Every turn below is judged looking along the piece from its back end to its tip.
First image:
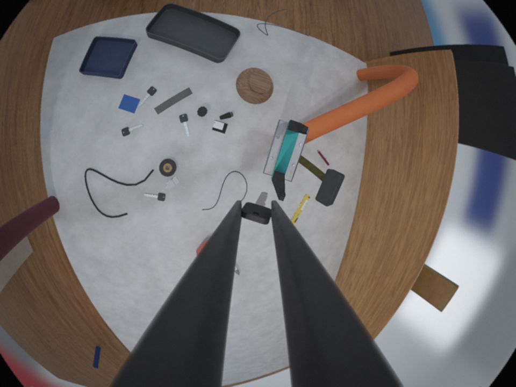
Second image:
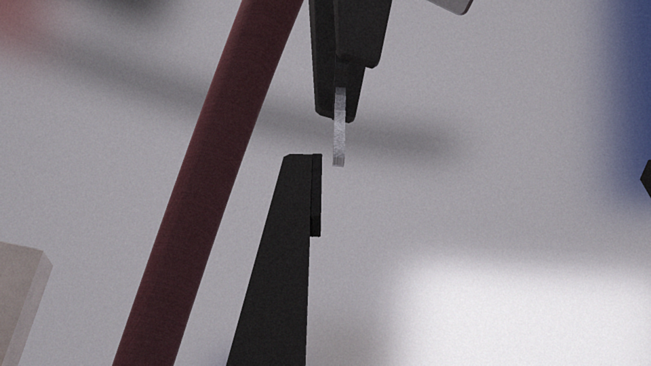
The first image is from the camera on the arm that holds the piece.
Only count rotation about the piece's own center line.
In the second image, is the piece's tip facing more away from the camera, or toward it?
toward
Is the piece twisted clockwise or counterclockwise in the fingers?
clockwise
